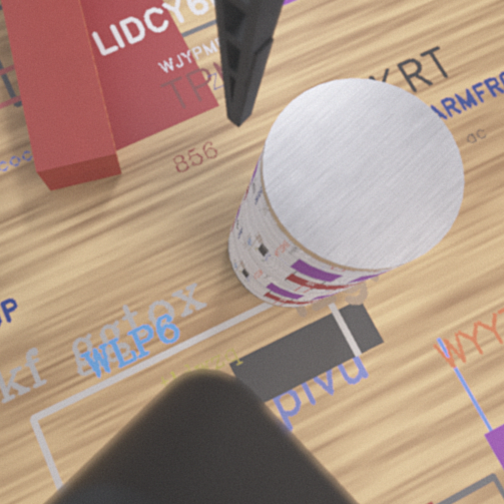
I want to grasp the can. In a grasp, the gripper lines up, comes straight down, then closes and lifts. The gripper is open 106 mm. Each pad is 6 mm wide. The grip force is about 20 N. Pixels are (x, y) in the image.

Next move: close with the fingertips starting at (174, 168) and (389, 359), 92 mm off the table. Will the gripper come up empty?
Yes
